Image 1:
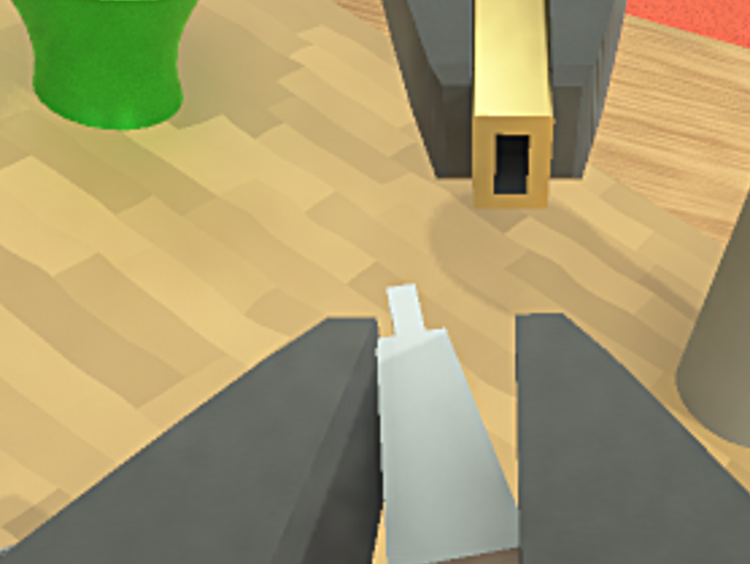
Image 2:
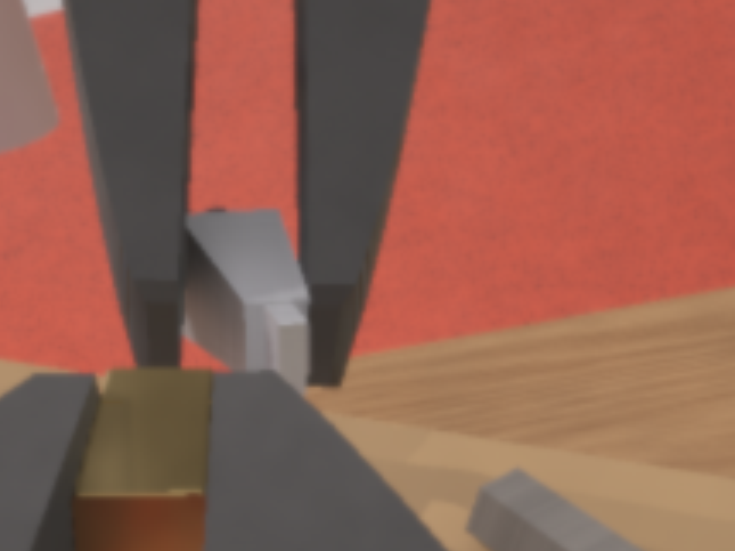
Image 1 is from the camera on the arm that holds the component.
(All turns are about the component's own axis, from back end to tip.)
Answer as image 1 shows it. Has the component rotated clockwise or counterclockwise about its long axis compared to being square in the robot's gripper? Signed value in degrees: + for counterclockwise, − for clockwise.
-2
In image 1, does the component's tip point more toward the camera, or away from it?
Away
